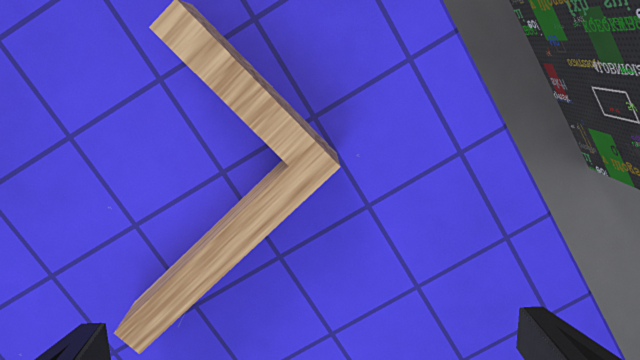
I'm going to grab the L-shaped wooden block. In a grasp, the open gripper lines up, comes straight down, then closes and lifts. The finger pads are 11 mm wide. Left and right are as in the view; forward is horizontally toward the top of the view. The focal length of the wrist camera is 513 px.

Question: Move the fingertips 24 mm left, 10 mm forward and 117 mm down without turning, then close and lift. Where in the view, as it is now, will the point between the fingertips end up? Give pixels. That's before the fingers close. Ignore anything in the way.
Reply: (258, 178)

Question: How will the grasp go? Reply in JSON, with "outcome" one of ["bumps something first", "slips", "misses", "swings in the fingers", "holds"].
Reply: {"outcome": "holds"}
